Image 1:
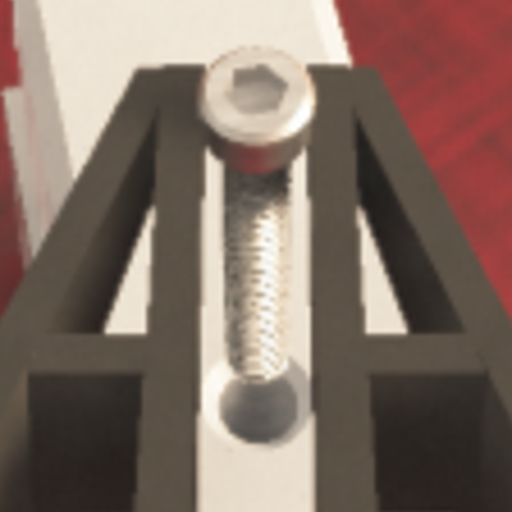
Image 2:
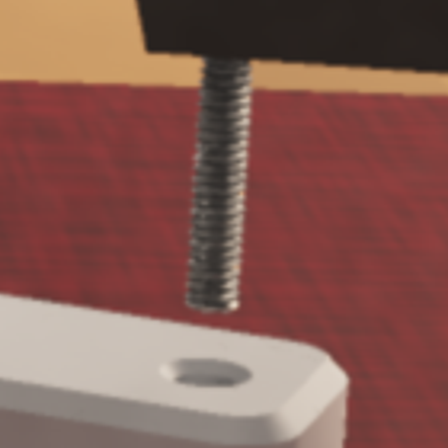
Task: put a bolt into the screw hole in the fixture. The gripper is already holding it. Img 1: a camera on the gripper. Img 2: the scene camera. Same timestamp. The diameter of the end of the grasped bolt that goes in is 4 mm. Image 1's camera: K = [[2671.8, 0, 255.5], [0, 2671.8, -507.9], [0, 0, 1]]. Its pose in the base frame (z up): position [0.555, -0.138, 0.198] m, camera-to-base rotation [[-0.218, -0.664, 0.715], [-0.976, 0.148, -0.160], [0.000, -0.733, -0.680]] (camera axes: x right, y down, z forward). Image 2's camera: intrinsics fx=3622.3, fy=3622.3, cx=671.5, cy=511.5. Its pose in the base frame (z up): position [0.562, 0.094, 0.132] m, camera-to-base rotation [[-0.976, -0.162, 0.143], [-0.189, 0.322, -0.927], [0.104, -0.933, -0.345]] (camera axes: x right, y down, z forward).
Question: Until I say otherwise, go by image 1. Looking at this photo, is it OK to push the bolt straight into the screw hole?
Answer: Yes. It's lined up and straight, so guide it straight in.
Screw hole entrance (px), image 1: (258, 398)
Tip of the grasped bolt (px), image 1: (257, 355)
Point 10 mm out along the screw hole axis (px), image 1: (258, 314)
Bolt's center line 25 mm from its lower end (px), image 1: (255, 121)
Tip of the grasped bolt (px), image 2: (211, 305)
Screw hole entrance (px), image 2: (206, 372)
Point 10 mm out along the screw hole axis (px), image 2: (214, 245)
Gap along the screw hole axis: 5.4 mm
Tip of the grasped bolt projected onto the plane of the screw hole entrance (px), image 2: (207, 373)
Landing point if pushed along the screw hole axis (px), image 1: (257, 399)
